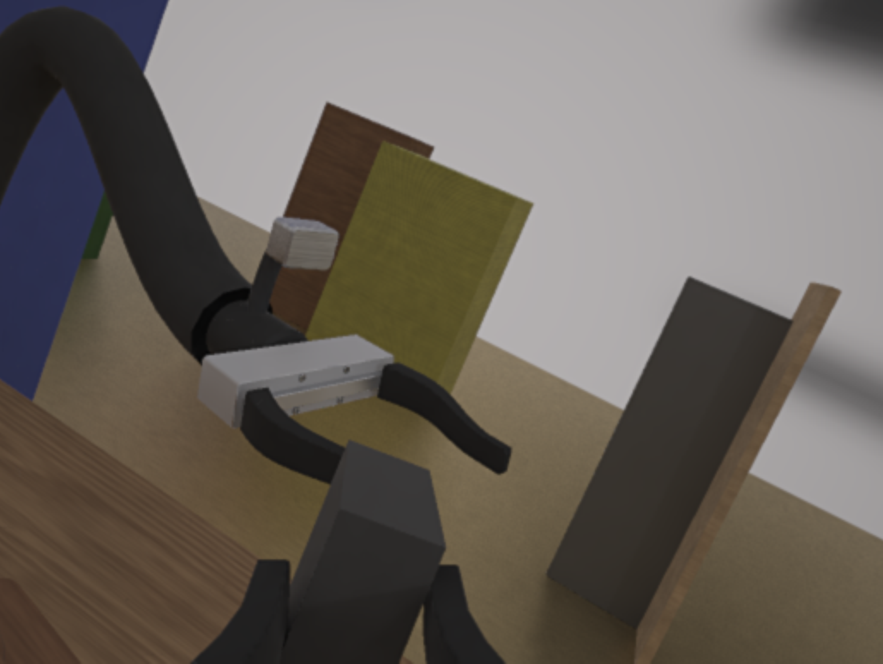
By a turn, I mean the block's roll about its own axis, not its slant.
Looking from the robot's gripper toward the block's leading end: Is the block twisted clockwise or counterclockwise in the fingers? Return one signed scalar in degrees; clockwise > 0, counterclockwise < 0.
19
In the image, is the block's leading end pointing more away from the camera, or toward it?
away
